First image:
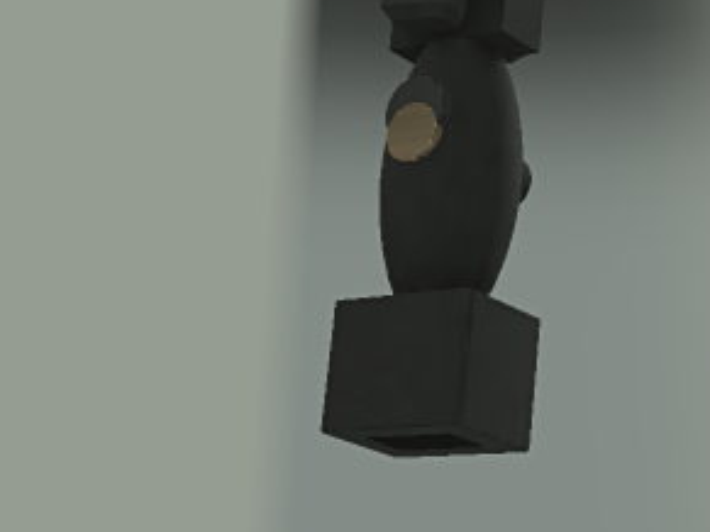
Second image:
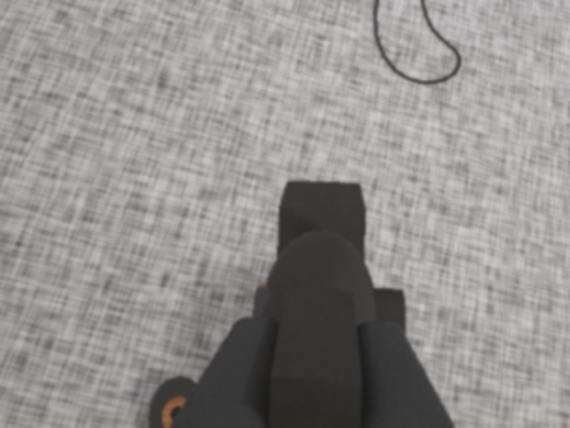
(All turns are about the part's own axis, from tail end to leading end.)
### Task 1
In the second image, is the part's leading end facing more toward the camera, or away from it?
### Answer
Away
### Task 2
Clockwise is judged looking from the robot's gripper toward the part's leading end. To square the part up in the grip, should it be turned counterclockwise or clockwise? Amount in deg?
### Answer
0 deg
